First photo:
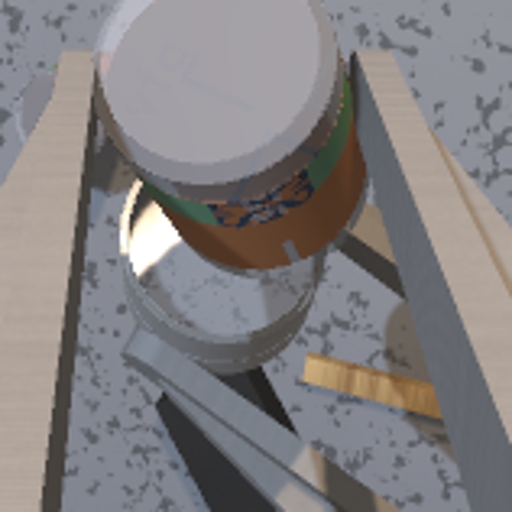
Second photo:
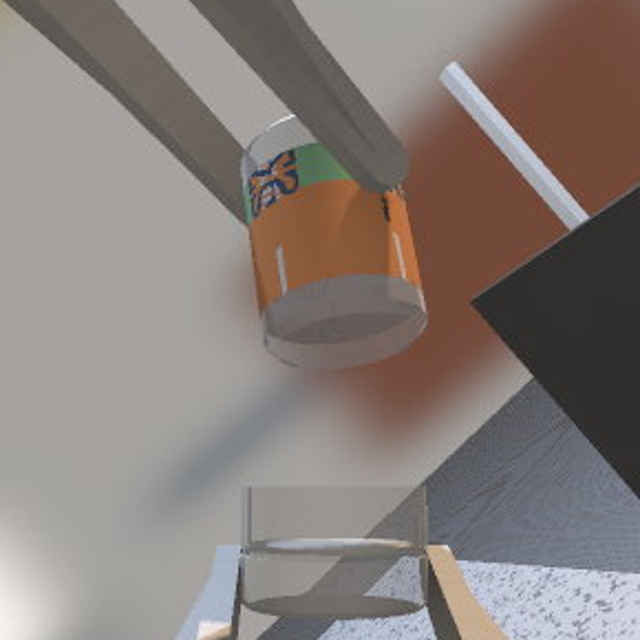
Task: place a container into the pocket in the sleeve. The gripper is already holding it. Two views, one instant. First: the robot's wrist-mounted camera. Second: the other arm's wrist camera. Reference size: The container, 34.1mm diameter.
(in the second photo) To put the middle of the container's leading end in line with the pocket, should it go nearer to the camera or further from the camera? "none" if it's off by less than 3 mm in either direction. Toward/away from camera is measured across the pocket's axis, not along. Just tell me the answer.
further

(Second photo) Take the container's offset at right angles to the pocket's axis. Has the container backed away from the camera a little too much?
No

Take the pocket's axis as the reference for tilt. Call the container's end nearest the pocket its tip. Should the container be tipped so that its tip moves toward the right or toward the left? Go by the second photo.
Its tip should move toward the left.

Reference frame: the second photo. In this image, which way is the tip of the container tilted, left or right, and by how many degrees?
Right, 8 degrees

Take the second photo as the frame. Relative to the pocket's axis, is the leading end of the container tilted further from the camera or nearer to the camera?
nearer

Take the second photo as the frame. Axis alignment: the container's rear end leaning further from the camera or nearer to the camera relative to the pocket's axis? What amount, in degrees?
11 degrees further

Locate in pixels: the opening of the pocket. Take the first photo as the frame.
(223, 233)

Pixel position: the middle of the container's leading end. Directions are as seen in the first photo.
(266, 174)

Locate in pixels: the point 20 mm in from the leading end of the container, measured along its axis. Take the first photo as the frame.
(244, 128)

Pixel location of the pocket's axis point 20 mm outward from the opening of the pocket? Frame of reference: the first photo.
(228, 194)

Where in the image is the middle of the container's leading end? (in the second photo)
(346, 343)

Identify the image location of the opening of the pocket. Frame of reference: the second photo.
(332, 486)

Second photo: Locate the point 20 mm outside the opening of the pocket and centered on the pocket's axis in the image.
(332, 391)

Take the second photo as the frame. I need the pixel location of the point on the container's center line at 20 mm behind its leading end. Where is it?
(332, 257)

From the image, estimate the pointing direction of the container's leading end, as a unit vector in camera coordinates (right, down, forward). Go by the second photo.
[0.13, 0.94, -0.33]

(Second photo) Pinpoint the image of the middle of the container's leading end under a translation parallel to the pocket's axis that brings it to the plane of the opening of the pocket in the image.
(348, 486)

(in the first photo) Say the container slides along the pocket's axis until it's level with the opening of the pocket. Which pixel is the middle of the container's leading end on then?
(255, 233)

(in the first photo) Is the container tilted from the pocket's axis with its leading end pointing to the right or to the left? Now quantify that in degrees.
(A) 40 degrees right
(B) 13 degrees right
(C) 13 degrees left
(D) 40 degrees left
B

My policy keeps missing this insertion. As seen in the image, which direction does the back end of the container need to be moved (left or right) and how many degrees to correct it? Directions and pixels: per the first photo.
Right, 13 degrees
